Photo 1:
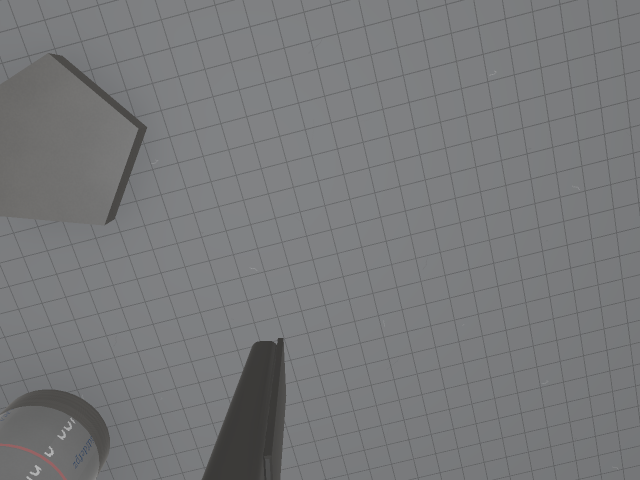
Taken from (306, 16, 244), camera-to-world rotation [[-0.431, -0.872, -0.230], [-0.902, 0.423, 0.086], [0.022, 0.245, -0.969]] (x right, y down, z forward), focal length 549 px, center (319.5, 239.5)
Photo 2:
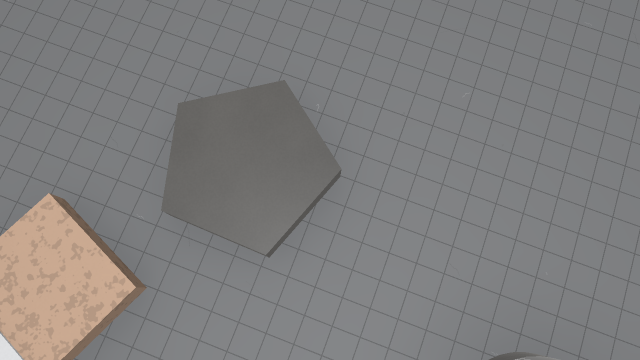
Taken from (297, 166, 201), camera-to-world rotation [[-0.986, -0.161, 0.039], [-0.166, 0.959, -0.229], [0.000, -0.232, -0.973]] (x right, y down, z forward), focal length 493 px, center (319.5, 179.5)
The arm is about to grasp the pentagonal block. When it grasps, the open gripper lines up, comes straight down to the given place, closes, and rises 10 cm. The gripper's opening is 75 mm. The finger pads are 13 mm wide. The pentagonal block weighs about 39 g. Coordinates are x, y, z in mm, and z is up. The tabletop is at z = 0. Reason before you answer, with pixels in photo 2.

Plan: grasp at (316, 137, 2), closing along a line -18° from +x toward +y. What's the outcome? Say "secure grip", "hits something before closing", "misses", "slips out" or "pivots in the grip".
Open fingertips: (207, 176) and (368, 261)
Their height above the table: 2 mm
Way in: a finger hits the pentagonal block at (207, 155).
Answer: hits something before closing
